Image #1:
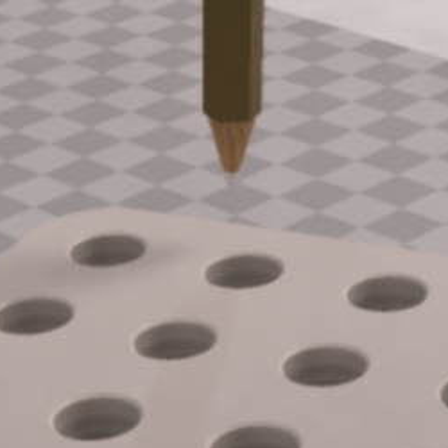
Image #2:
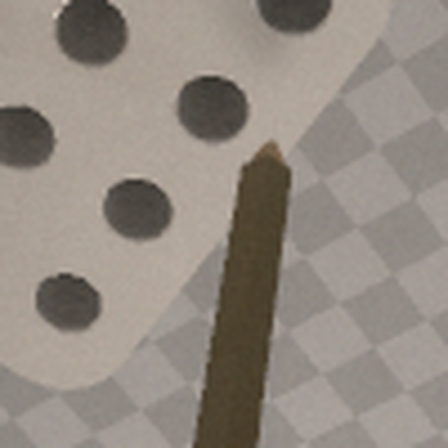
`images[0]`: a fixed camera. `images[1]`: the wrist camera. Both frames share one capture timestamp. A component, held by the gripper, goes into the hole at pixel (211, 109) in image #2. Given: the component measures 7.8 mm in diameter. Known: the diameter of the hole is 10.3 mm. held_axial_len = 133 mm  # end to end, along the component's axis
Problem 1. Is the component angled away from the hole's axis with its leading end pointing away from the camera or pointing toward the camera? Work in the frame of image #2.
Toward
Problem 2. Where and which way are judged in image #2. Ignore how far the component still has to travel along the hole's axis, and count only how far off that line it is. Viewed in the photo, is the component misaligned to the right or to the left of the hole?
Right
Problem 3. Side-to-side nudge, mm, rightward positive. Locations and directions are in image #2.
-9 mm
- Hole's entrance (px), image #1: (242, 269)
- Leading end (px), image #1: (230, 187)
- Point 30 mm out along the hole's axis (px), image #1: (228, 51)
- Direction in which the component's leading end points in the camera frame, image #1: [-0.03, 0.83, 0.55]
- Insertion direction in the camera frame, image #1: [0.05, 0.83, 0.55]
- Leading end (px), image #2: (272, 138)
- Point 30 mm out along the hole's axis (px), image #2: (189, 212)
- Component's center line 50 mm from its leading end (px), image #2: (238, 362)
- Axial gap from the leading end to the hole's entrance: 8 mm
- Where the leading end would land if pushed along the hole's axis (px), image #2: (275, 113)
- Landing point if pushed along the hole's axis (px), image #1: (234, 240)
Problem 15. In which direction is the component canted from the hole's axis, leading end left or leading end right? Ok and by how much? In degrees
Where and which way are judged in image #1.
Left, 4 deg
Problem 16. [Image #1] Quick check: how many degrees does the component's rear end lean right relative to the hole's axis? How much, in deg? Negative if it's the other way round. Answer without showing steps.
4
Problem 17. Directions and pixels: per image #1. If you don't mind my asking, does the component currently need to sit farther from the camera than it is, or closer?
closer
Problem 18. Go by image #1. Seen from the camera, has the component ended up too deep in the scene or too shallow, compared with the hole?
Too deep
